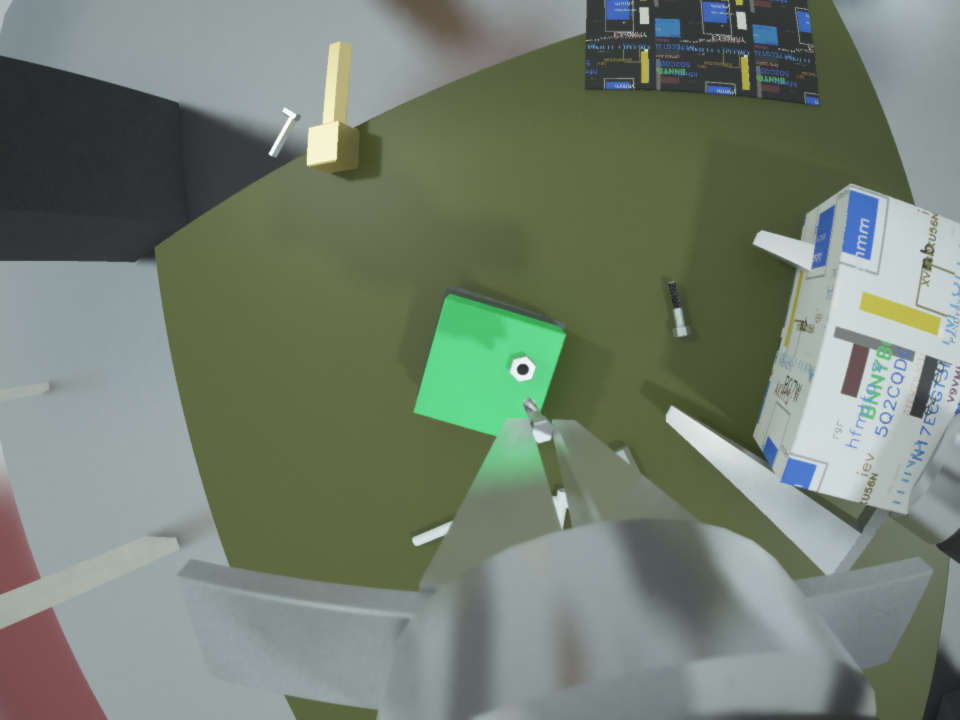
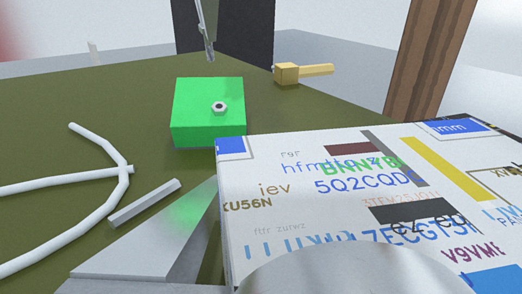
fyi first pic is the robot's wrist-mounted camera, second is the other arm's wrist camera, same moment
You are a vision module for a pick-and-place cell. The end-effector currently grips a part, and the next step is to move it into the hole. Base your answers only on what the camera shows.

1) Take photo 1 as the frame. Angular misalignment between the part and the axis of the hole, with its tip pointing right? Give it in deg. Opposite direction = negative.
-6
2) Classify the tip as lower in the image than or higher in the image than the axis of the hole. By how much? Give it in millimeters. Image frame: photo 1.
lower, 3.1 mm
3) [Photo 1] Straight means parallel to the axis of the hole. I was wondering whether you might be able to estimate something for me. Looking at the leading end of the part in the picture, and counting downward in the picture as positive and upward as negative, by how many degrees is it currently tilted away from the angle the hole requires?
-4°
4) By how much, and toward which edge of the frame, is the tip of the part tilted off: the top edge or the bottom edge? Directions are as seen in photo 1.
4° toward the top edge
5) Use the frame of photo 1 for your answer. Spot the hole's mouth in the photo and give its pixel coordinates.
(522, 369)
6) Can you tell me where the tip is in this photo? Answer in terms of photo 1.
(528, 403)
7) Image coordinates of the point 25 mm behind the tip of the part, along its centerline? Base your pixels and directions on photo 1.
(541, 430)
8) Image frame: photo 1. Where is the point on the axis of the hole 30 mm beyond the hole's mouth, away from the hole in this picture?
(527, 386)
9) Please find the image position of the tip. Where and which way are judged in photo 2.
(210, 59)
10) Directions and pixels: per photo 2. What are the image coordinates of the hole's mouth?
(219, 106)
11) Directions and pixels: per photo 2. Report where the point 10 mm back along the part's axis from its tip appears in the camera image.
(209, 47)
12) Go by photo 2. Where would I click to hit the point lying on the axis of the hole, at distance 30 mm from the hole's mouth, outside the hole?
(216, 75)
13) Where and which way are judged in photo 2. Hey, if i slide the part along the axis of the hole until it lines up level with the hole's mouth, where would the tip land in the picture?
(215, 106)
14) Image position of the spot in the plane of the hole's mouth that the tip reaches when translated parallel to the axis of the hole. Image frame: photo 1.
(522, 376)
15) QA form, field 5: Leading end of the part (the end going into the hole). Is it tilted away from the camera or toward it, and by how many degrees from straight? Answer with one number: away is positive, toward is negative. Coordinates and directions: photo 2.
7°
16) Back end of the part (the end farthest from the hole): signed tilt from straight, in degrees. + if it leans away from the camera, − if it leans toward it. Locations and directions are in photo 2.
-7°
